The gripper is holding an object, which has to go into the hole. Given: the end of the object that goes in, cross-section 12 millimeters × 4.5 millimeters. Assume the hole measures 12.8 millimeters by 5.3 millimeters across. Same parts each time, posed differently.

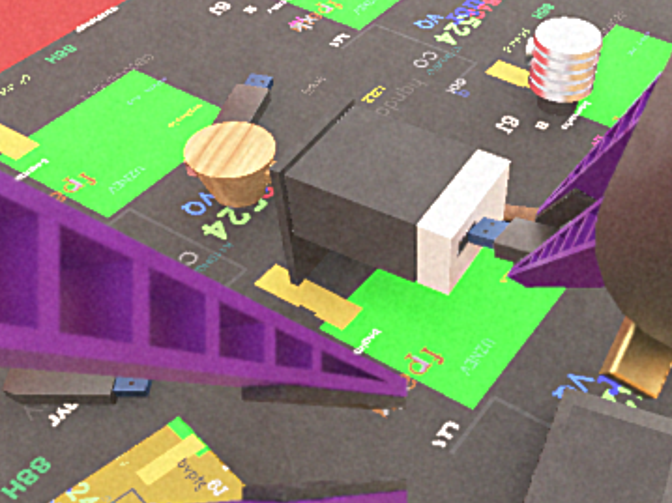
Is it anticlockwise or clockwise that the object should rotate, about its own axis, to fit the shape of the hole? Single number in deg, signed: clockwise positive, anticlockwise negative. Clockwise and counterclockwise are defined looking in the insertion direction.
-4
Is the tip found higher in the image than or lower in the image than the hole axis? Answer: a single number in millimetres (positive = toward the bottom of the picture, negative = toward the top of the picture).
-4
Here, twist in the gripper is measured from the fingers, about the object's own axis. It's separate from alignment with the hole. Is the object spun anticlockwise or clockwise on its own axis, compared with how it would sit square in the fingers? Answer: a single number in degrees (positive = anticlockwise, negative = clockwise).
-30
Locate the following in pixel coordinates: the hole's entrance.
[466, 238]
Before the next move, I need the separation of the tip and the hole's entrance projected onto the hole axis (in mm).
1

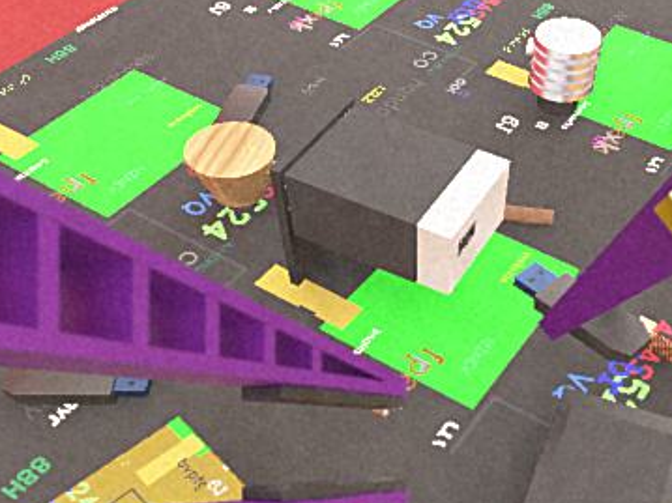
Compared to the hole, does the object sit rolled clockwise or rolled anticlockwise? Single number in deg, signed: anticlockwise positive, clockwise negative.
0
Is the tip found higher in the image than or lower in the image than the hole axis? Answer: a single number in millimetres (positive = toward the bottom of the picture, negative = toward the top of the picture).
+4
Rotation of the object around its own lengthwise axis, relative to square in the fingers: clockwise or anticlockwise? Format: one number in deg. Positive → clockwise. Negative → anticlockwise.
0
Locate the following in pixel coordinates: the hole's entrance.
[466, 238]
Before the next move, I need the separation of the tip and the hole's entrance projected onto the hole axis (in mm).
24

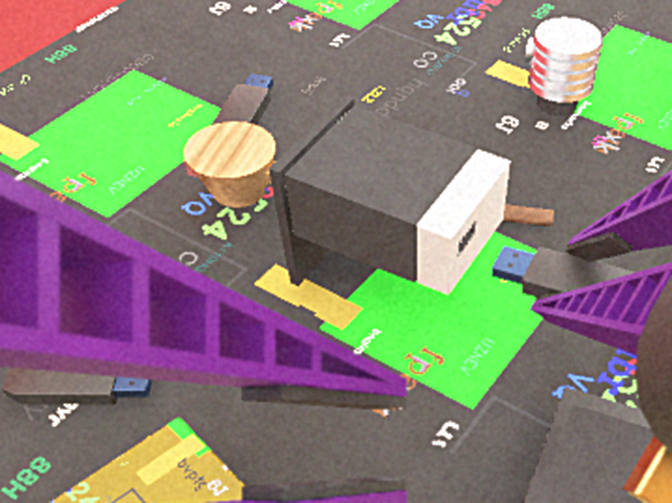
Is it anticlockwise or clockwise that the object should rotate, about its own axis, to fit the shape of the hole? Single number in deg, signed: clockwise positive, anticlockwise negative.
+2
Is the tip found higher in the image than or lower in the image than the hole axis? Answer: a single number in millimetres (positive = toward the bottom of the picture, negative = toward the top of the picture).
+3
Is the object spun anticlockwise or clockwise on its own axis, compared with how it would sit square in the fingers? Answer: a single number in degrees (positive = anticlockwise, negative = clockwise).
-26
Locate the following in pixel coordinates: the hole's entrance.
[466, 238]
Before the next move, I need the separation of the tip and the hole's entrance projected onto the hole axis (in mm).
17

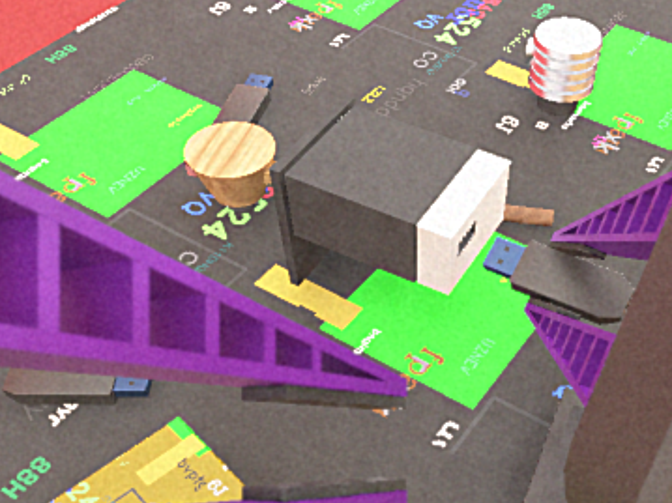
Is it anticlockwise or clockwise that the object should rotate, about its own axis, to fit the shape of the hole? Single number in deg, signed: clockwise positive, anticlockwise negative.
+23
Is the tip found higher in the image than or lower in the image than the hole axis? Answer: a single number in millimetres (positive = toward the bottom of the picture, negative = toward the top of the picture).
+2
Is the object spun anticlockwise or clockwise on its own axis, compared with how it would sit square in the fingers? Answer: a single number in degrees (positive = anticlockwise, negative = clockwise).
-20
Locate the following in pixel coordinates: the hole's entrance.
[466, 238]
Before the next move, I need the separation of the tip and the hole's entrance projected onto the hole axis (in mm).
11

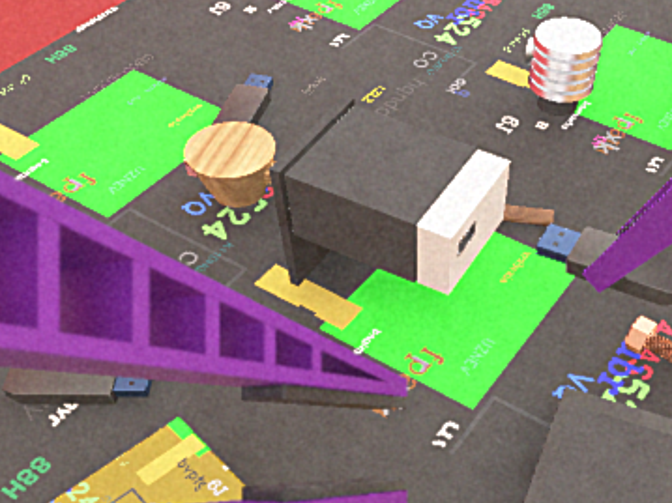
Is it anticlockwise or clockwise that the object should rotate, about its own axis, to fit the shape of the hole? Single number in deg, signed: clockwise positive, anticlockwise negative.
+2
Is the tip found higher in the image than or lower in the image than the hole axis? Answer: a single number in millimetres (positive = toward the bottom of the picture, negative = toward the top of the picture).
-9
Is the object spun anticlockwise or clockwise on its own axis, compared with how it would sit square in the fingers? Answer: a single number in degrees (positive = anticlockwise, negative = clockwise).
+21
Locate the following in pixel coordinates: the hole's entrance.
[466, 238]
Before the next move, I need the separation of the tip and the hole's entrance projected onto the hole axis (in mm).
29

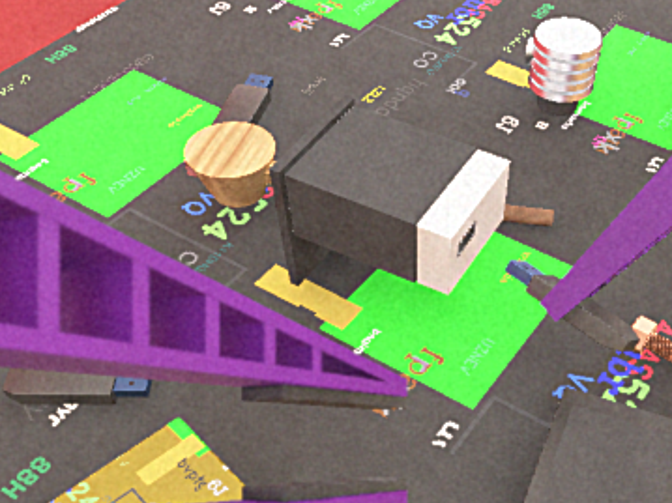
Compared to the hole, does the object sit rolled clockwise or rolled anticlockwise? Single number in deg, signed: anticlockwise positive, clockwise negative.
-35
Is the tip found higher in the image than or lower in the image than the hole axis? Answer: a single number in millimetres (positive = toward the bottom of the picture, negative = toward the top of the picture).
+3
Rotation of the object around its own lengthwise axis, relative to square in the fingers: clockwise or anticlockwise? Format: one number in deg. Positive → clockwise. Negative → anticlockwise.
-1
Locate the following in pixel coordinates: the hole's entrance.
[466, 238]
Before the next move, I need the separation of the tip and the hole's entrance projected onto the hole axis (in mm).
21

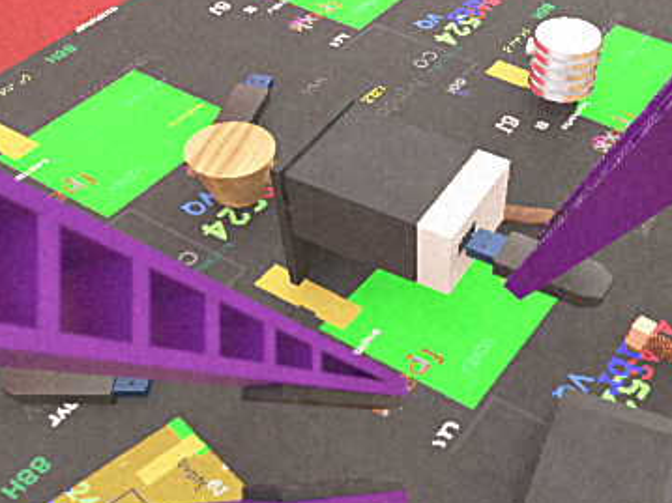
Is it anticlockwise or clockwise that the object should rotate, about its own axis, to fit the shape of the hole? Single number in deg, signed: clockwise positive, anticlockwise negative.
0
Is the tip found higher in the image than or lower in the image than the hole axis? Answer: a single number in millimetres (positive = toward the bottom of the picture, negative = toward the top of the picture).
0
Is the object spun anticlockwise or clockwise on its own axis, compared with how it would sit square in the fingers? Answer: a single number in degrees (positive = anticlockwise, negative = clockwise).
0
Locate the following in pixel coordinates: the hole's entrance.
[466, 238]
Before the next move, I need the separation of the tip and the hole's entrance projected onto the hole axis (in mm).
2

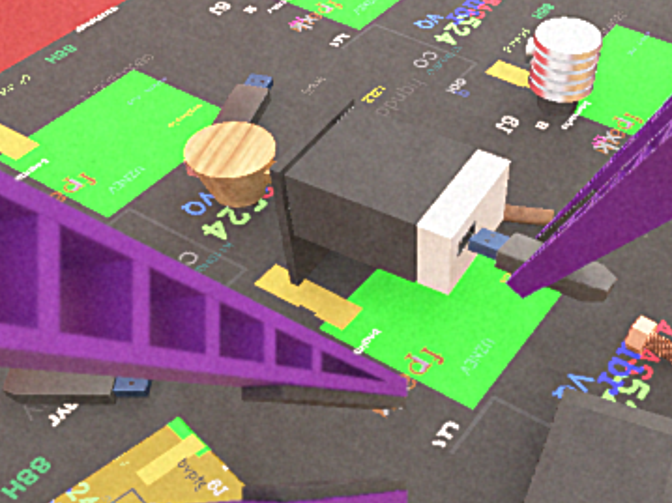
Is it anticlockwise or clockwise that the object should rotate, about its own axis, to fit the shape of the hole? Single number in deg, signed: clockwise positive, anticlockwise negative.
-15
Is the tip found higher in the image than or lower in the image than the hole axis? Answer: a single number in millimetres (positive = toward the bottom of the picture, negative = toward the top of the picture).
-1
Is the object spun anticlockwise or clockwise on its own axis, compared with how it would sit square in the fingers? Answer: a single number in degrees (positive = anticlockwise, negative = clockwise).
-15
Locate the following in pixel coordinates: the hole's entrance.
[466, 238]
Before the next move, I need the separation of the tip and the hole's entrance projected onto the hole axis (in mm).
3
